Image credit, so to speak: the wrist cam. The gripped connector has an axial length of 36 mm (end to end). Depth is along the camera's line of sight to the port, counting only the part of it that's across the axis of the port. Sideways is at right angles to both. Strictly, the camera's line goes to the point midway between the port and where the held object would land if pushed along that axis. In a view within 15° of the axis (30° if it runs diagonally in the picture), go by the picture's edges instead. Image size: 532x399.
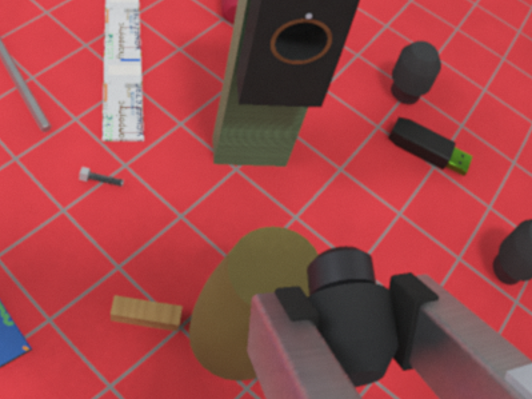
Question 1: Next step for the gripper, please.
Tilt the gripped connector's tail end 2° away from the viewer, pivoting on its tip. Shift the gripped connector 0.9 mm to the left and 6.1 mm toward the viewer. Then guide it straight in.

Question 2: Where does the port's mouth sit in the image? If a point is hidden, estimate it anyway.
(301, 42)

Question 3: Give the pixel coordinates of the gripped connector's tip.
(338, 256)

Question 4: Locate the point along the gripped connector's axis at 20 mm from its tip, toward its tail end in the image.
(346, 323)

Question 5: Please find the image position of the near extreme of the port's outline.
(297, 22)

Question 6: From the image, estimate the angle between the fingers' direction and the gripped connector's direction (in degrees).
40

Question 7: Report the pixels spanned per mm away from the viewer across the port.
2.0

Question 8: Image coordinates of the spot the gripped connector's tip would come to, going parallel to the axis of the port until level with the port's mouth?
(306, 53)

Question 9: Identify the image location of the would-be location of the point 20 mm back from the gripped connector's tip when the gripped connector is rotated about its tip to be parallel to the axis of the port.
(345, 324)
